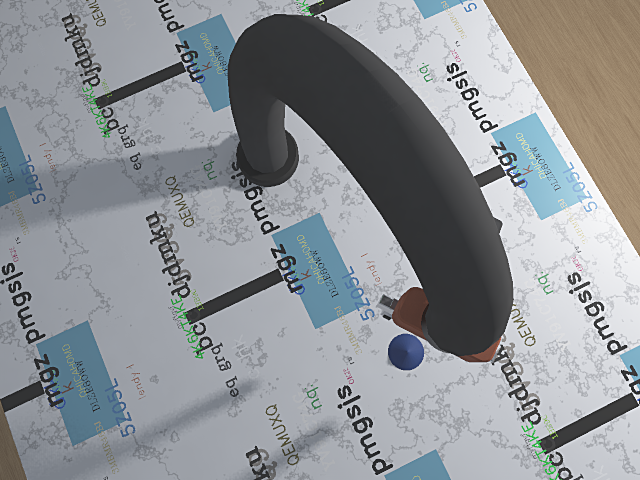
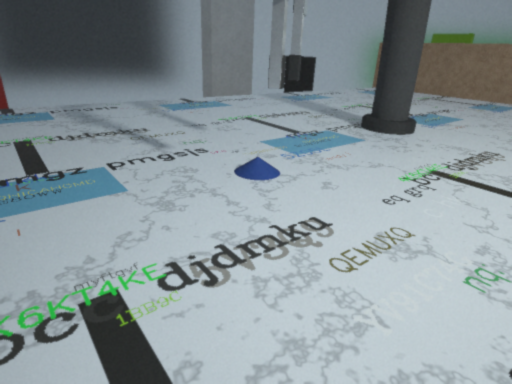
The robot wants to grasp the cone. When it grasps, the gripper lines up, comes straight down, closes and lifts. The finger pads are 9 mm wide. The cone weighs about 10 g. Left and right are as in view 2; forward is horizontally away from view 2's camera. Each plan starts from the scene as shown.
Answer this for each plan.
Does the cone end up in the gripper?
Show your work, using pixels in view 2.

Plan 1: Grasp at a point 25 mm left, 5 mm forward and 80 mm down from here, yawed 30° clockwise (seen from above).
Open fingertips: (225, 170) and (281, 154)
Their height above the table: 11 mm
Way in: clear.
The fingers overlap it by 6 mm from their tips.
They meet a corner or a slope.
That's too steep for friction to hold.
Answer: No

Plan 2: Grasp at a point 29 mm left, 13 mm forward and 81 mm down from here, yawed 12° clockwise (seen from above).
Open fingertips: (232, 170) and (268, 150)
Their height above the table: 10 mm
Way in: clear.
The fingers overlap it by 4 mm from their tips.
They meet a corner or a slope.
That's too steep for friction to hold.
Answer: No
